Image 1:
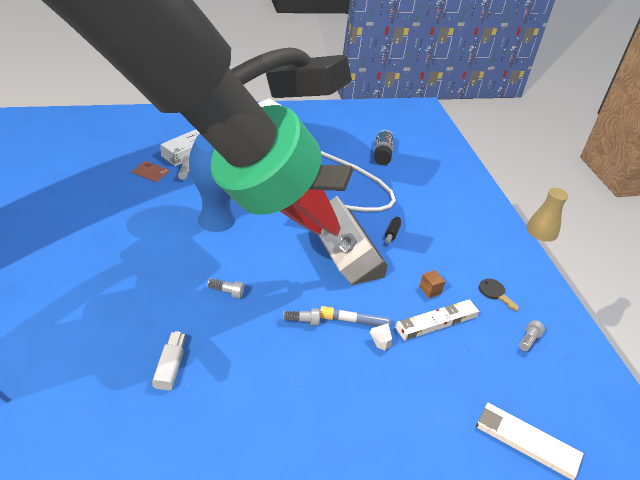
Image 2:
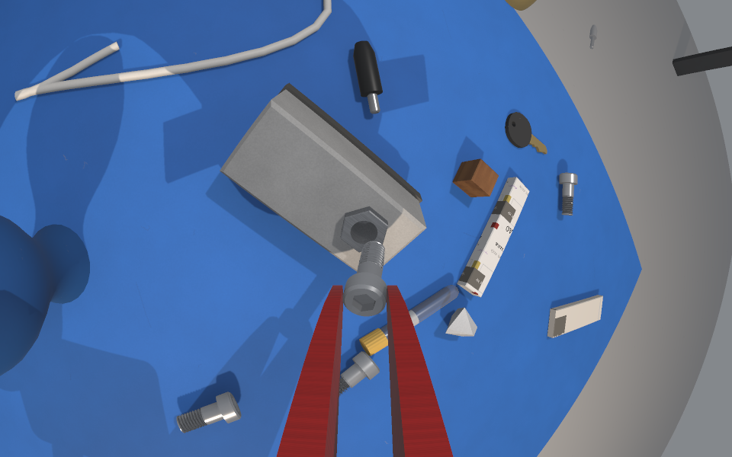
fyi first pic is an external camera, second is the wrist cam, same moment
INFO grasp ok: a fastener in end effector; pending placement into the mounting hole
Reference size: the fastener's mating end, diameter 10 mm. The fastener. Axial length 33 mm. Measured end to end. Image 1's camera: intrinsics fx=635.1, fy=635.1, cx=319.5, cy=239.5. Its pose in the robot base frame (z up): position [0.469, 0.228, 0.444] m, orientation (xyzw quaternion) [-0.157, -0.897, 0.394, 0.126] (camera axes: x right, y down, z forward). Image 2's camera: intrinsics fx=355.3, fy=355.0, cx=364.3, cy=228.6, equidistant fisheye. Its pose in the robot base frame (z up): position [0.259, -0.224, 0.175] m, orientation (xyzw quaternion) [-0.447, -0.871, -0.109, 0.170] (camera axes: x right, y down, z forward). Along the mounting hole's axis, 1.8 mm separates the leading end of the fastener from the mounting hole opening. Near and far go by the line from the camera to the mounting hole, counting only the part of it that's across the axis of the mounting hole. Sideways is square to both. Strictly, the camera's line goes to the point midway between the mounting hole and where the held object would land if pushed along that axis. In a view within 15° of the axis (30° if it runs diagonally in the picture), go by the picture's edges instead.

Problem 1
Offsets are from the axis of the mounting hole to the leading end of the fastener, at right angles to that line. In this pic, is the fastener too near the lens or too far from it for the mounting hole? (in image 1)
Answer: Too near

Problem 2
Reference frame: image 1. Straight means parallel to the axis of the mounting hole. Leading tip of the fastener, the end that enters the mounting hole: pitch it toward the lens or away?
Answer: Away

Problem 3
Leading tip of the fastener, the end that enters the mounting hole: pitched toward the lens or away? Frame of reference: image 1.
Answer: Toward the lens

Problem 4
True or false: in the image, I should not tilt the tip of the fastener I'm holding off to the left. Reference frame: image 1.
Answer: False

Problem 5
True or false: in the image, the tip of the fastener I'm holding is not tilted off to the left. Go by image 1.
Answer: True
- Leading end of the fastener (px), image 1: (346,247)
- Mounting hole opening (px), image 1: (345,241)
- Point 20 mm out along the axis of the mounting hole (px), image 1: (336,231)
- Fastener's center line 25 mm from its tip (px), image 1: (331,234)
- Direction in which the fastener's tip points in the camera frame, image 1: [0.57, 0.49, 0.66]
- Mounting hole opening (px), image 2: (364,232)
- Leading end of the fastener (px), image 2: (374,249)
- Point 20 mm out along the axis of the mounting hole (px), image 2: (363,260)
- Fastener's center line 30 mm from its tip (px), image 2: (364,297)
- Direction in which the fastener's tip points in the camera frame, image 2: [0.13, -0.52, 0.84]
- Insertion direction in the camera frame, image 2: [0.00, -0.51, 0.86]
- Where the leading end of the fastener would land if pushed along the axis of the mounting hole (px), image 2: (373,247)
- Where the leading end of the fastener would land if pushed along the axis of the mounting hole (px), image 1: (346,248)
